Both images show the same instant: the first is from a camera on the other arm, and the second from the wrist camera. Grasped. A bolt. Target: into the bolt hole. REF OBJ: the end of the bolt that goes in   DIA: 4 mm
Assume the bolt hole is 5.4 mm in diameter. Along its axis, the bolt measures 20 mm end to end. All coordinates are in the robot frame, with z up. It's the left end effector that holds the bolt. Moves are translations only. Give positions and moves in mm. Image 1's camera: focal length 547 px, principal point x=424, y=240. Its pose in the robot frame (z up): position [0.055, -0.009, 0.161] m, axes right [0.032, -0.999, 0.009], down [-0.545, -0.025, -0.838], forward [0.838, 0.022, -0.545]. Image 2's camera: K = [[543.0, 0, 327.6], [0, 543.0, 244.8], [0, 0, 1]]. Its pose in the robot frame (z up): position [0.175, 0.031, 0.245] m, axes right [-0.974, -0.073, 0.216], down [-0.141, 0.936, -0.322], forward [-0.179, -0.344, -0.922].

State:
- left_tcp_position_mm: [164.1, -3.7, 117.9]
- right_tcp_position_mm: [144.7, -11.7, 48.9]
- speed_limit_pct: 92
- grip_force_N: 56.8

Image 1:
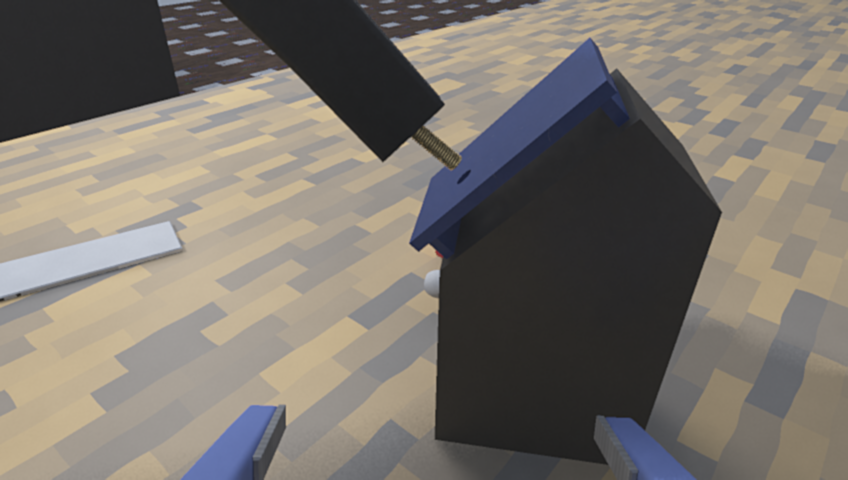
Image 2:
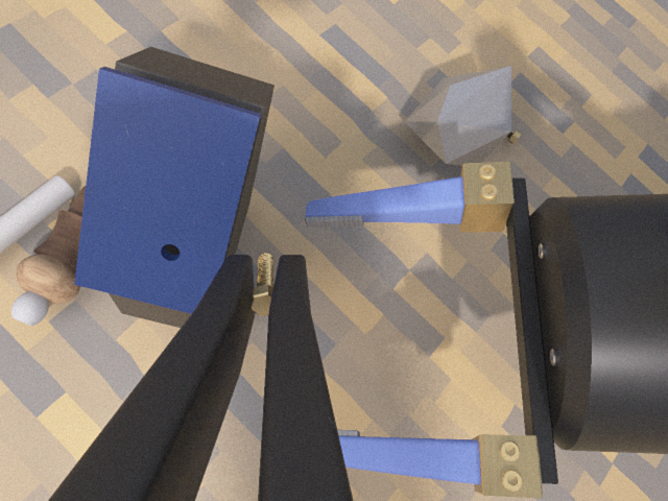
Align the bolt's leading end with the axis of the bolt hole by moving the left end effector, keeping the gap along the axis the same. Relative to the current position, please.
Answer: [26.6, 4.5, -8.6]
